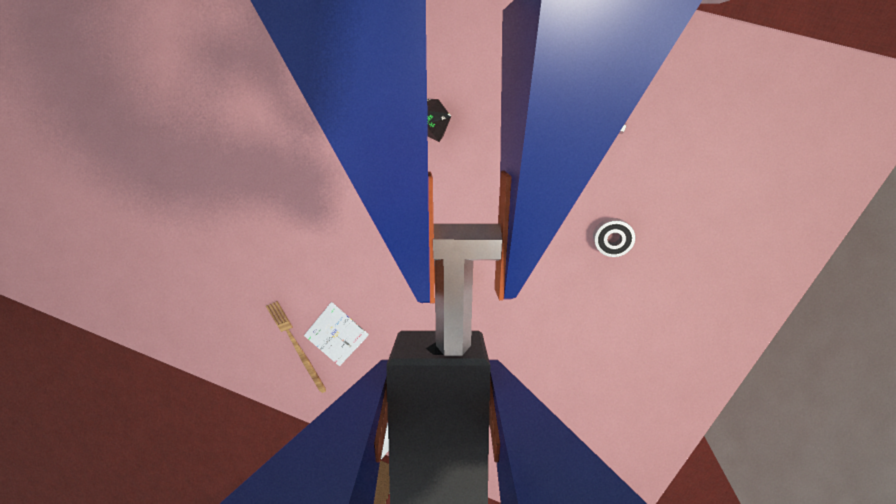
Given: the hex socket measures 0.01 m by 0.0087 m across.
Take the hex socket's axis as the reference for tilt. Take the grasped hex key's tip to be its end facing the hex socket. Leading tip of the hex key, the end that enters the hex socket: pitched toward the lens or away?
Away
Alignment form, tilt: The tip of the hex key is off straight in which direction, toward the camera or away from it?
The tip is off straight by 15.2° away from the camera.
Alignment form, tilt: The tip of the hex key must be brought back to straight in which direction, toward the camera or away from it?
The tip must be brought back 15.2° toward the camera.
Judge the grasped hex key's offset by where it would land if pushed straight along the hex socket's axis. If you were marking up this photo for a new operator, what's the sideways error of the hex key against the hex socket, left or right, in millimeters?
Right, 2.9 mm
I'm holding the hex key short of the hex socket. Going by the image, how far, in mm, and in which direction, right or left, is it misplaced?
2.9 mm, right
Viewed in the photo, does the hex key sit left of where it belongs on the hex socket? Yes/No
No
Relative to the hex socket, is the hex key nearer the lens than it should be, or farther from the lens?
Nearer
